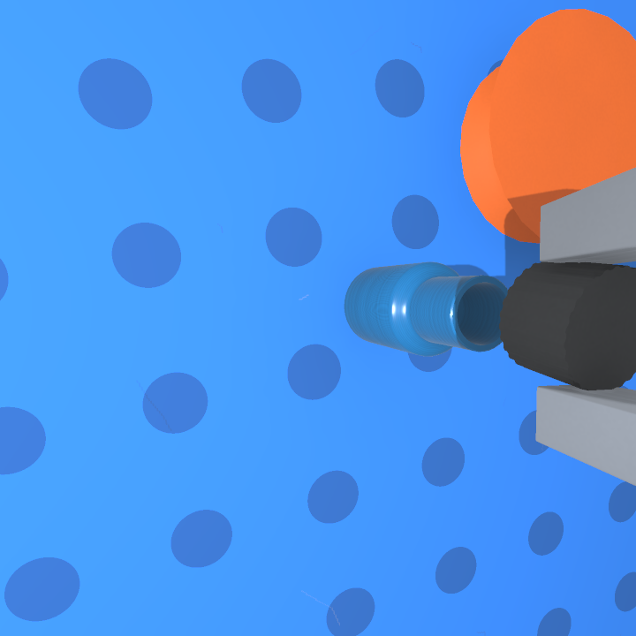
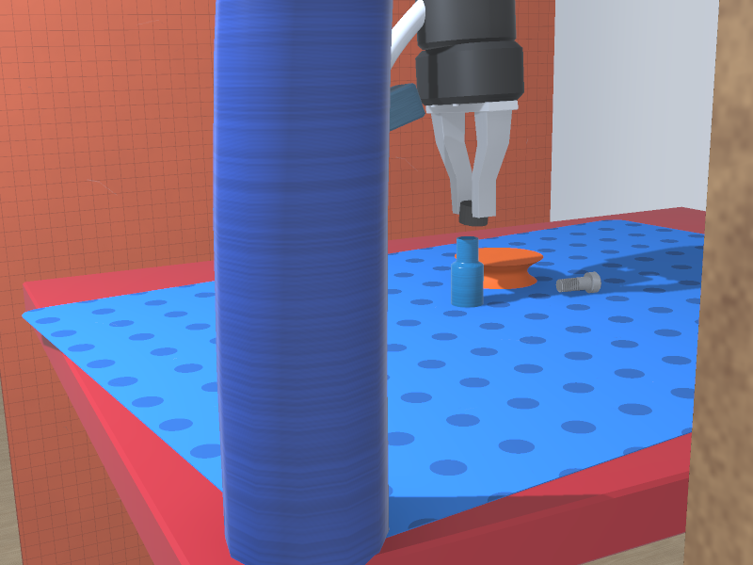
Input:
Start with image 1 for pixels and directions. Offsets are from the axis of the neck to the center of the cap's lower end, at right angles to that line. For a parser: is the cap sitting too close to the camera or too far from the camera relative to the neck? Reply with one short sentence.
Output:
It is too far from the camera.
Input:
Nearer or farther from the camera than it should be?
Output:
farther
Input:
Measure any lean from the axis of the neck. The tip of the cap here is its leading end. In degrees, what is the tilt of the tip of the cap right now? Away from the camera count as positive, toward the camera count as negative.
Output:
-3°
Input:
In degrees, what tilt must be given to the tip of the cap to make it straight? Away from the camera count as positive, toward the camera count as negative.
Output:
+3°
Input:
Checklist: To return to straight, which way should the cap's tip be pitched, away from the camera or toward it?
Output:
The tip should be pitched 3° away from the camera.
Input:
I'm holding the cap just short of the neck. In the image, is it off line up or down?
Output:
up
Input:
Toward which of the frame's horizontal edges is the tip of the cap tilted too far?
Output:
Toward the top edge
